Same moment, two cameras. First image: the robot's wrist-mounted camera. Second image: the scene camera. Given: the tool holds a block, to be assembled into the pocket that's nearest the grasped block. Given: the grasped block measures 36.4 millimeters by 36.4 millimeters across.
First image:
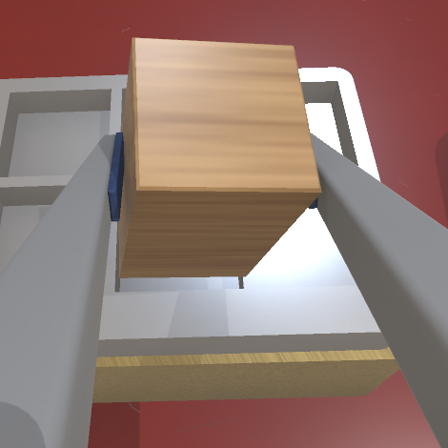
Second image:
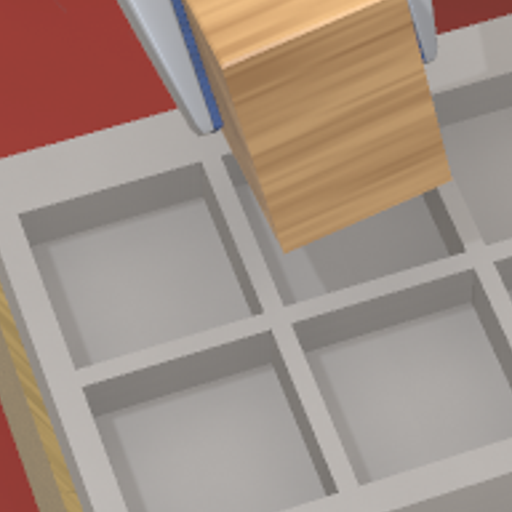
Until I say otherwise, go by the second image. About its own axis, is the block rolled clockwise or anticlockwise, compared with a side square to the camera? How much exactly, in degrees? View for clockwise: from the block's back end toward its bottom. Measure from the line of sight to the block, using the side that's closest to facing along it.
anticlockwise, 9 degrees
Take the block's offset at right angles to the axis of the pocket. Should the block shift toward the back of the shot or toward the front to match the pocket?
Toward the front
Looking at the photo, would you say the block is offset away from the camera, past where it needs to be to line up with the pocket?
Yes
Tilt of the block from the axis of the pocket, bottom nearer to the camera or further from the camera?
nearer
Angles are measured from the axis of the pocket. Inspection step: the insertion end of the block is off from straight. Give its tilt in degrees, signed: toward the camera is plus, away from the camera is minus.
3°
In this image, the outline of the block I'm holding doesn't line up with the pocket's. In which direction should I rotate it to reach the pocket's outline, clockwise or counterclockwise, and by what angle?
Clockwise, 2°.
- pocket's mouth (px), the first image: x=177, y=232
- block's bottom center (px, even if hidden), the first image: x=179, y=218
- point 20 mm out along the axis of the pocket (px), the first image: x=176, y=201
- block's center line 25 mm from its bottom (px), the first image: x=194, y=181
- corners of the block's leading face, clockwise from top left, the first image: x=119, y=165, x=231, y=167, x=243, y=275, x=121, y=276
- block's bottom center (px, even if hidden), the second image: x=335, y=155
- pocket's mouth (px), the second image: x=342, y=203
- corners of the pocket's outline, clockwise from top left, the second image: x=220, y=155, x=398, y=104, x=466, y=251, x=283, y=306
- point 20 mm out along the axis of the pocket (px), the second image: x=343, y=146
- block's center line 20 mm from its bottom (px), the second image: x=316, y=93
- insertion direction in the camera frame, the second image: [-0.04, 0.56, 0.83]
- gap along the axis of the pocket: 14 mm
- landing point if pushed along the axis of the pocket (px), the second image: x=334, y=194
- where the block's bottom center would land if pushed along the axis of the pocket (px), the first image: x=180, y=239
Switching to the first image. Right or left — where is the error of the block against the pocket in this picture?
Right
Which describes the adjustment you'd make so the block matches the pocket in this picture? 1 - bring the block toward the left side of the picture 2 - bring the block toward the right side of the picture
1
